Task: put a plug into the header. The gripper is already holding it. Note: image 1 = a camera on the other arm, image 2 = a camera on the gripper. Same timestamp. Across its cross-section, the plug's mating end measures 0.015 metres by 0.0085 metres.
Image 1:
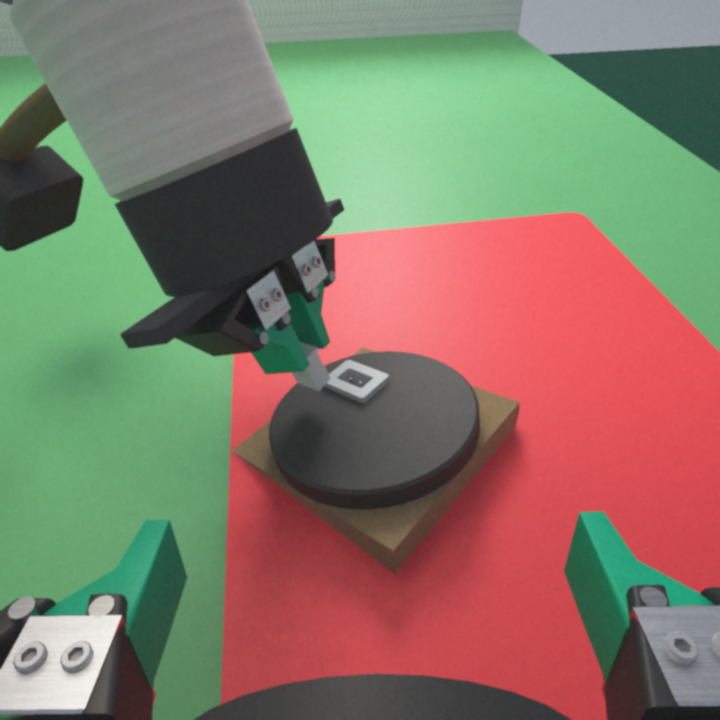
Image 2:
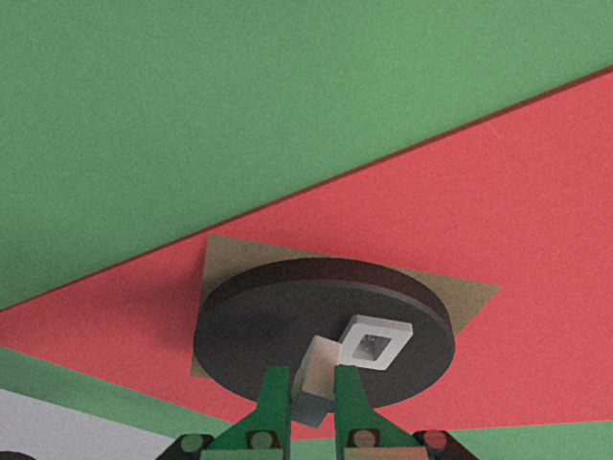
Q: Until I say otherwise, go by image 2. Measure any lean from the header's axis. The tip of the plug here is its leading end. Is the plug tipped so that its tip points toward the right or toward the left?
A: Its tip points toward the right.
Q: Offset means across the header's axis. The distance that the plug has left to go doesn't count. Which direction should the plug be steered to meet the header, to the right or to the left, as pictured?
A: It should be steered to the right.
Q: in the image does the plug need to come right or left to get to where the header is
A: right
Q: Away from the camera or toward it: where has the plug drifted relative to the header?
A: Toward it
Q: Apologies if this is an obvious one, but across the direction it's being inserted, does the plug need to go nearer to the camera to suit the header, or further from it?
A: further
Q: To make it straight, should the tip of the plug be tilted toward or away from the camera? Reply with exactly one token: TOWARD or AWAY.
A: TOWARD
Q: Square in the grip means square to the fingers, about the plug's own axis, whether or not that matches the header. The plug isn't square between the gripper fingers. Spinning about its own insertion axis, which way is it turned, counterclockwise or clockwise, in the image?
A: clockwise
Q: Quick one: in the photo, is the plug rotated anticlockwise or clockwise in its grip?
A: It's rotated clockwise in its grip.
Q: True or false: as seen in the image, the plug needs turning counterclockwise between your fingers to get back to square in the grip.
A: True
